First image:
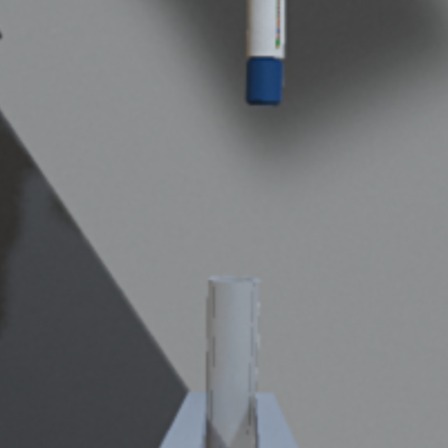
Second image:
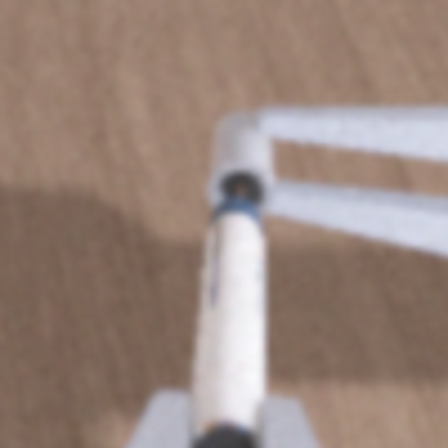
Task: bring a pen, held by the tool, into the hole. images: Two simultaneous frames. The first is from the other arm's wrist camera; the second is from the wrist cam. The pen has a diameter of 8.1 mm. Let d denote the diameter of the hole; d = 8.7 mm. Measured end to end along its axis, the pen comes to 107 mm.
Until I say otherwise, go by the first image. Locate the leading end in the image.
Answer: [263, 106]

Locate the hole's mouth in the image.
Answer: [234, 279]

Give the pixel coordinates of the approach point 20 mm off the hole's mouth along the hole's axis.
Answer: [236, 188]

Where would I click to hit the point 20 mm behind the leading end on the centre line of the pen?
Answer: [265, 17]

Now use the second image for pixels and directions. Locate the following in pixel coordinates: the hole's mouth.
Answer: [240, 192]

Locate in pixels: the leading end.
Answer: [235, 221]

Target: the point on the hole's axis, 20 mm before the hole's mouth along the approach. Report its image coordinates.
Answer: [239, 223]

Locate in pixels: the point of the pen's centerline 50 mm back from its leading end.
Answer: [230, 325]

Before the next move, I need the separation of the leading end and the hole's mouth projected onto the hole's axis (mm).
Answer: 38 mm

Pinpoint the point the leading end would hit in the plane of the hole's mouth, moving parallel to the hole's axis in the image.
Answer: [237, 163]

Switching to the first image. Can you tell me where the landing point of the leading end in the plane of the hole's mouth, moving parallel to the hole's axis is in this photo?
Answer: [258, 279]

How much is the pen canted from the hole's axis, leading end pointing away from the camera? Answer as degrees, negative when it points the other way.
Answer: 0

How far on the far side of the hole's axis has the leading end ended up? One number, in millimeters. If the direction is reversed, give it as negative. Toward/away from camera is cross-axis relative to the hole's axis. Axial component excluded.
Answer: 1
